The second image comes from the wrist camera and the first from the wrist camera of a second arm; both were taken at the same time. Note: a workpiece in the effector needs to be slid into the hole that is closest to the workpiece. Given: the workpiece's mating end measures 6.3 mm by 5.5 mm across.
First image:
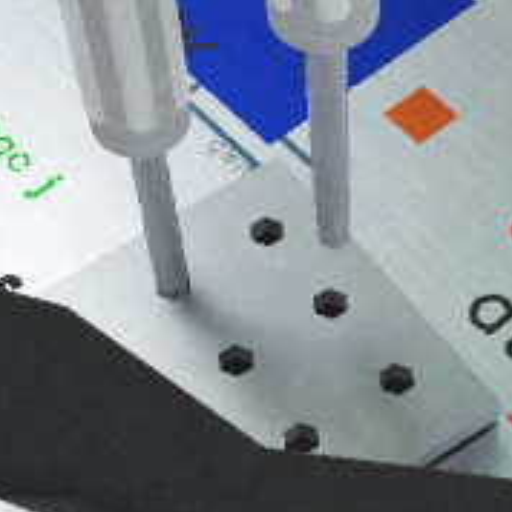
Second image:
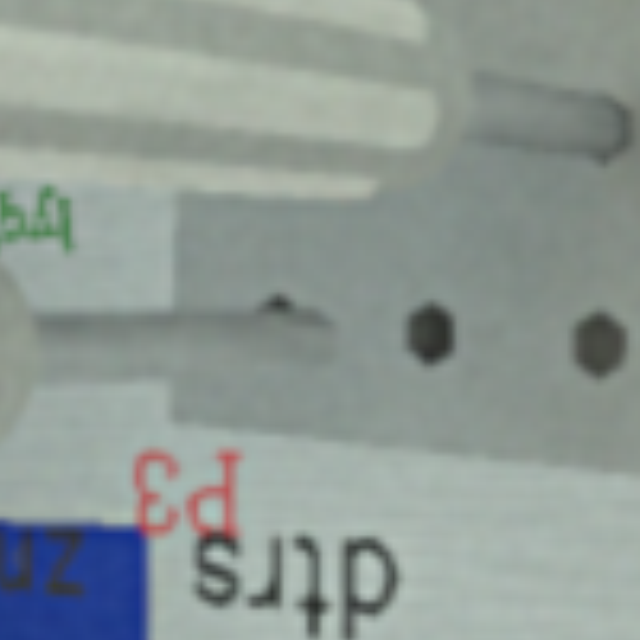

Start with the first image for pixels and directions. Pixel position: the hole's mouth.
(330,303)
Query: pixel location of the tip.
(333,237)
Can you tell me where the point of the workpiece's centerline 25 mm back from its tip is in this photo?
(329,141)
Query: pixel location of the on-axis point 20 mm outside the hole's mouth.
(326,237)
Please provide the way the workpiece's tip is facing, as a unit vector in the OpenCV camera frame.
[-0.02, 0.41, 0.91]
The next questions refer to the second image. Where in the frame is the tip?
(316,340)
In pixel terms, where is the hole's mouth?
(431,334)
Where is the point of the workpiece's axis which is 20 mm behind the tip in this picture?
(203,344)
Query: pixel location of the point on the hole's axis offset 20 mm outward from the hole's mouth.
(337,337)
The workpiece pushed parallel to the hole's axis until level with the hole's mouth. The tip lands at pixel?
(418,337)
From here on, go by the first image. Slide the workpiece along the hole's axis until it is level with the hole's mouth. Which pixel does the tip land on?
(337,308)
